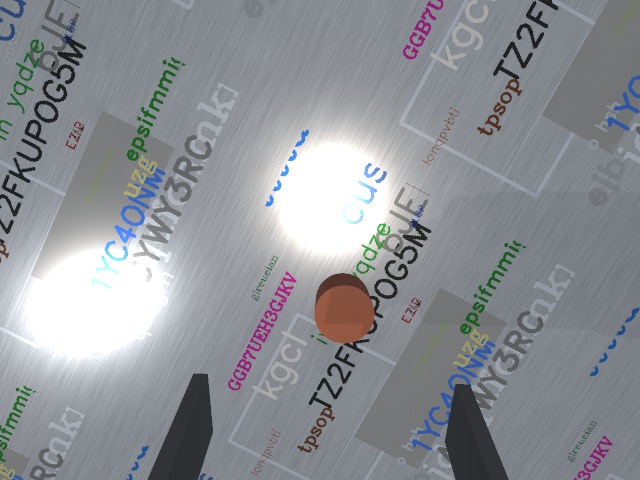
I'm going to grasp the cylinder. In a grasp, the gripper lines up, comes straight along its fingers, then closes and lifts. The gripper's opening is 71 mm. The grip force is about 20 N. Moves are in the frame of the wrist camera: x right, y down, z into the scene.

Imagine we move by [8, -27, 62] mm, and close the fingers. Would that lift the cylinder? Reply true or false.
true
